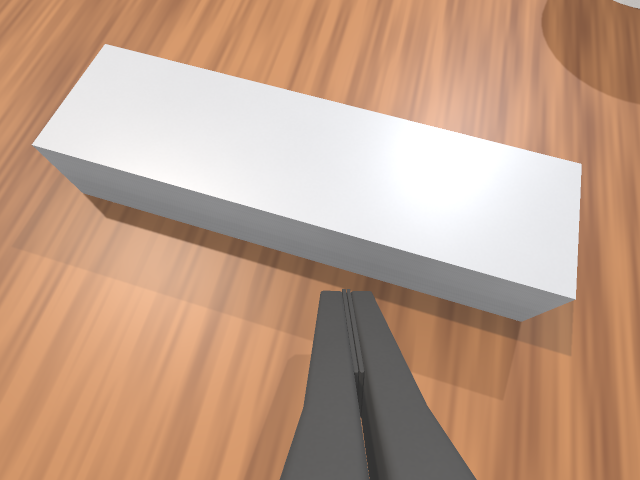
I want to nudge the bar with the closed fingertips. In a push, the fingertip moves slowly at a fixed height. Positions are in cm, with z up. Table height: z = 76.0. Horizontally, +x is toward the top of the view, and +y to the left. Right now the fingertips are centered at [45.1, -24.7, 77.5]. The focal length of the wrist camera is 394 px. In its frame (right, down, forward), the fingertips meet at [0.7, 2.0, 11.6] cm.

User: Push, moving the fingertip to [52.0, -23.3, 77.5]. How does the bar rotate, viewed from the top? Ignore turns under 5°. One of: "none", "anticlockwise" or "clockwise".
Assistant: anticlockwise

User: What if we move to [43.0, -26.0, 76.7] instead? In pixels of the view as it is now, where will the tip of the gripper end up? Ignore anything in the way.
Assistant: [390, 384]

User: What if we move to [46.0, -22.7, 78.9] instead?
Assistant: [274, 261]
